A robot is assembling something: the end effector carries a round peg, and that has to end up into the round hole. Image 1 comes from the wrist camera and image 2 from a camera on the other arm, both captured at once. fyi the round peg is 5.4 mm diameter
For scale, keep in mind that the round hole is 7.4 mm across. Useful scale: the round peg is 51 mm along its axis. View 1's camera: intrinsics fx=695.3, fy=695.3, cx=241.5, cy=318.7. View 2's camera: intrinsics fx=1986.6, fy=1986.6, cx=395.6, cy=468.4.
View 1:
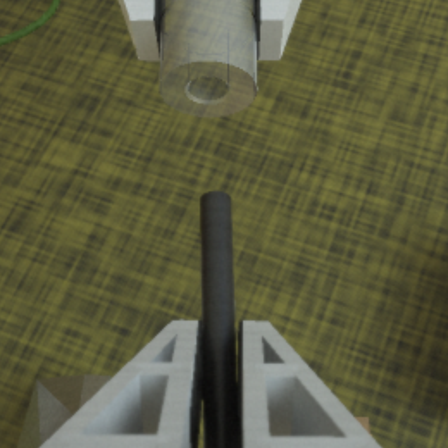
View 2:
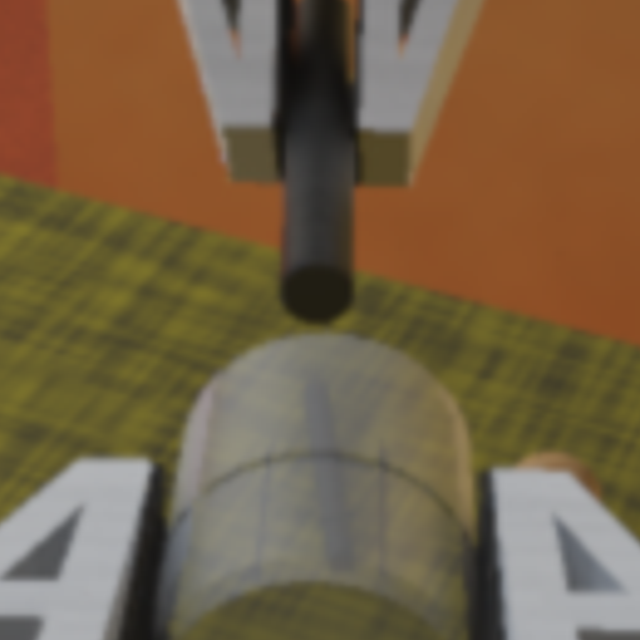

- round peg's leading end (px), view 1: (215, 197)
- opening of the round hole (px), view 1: (208, 91)
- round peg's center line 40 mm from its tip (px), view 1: (221, 434)
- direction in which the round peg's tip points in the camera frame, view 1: [-0.03, -0.95, 0.31]
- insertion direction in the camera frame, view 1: [-0.01, -0.96, 0.26]
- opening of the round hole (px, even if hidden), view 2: (326, 460)
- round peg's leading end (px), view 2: (316, 293)
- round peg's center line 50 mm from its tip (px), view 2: (322, 19)
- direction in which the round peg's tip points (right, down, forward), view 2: [0.02, 0.57, -0.82]
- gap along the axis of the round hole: 0.021 m
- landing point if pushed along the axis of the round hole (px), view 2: (305, 449)
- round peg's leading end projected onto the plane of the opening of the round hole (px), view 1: (215, 88)

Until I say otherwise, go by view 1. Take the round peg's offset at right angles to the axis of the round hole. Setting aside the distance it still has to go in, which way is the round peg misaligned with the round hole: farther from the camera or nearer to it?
Nearer

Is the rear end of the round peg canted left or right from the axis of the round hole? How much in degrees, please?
right, 1°

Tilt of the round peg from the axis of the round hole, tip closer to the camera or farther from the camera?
farther
